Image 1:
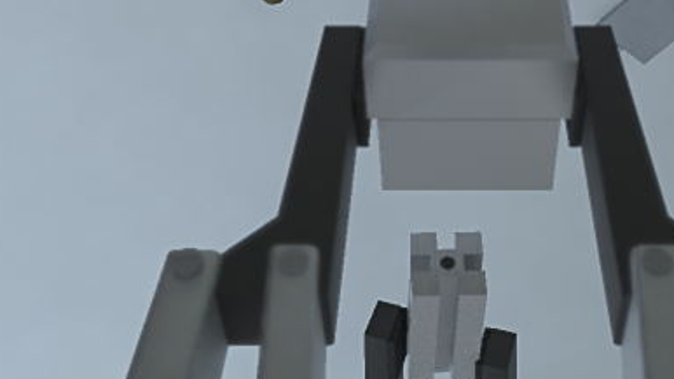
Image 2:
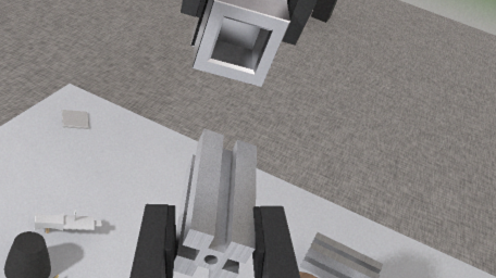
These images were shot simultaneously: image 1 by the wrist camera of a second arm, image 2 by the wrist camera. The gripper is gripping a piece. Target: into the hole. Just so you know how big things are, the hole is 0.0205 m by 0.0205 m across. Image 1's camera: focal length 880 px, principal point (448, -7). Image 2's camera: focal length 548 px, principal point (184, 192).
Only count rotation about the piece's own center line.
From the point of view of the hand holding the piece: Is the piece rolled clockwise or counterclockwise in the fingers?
Clockwise
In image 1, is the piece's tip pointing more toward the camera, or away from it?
Toward
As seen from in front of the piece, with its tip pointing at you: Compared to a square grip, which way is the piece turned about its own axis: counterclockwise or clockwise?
Counterclockwise
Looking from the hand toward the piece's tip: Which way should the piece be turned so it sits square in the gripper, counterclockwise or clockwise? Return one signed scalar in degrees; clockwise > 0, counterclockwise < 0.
-18.8
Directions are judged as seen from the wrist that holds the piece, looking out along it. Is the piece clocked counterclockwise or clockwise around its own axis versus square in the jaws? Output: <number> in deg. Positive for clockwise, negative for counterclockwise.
18.8
